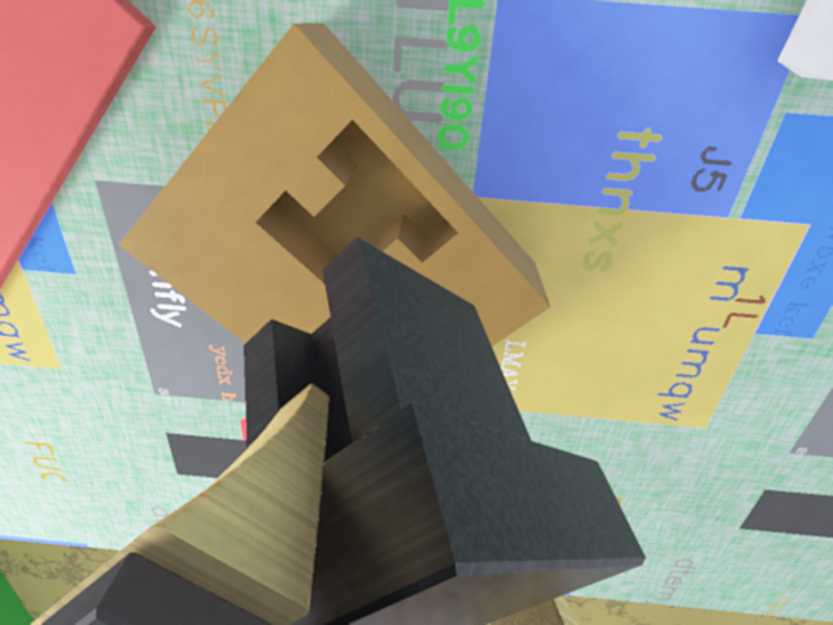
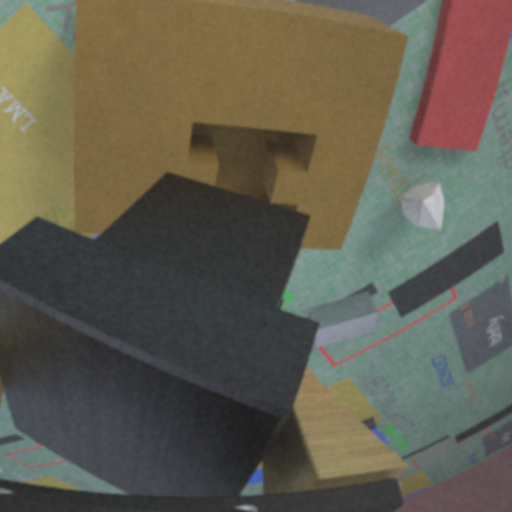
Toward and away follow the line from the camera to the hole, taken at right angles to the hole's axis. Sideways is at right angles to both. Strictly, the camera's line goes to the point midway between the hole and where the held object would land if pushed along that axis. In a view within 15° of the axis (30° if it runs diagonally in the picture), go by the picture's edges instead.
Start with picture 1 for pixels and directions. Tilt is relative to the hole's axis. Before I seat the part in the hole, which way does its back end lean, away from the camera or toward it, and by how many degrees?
Away from the camera, by 13 degrees.
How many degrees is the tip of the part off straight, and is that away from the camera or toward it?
13°, toward the camera
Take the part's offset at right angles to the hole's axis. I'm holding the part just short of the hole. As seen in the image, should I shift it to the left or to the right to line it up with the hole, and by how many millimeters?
To the left, 11 mm
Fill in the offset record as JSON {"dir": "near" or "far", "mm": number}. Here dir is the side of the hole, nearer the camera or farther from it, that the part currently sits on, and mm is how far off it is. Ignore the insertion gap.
{"dir": "far", "mm": 6}
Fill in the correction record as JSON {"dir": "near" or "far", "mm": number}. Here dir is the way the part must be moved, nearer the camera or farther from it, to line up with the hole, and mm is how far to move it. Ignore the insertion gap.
{"dir": "near", "mm": 6}
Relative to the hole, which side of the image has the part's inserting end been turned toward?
Left
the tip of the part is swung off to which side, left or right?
left
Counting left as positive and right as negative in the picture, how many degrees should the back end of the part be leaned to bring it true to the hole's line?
23°
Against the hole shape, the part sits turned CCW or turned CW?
CCW
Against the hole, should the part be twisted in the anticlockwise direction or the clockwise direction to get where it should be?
clockwise
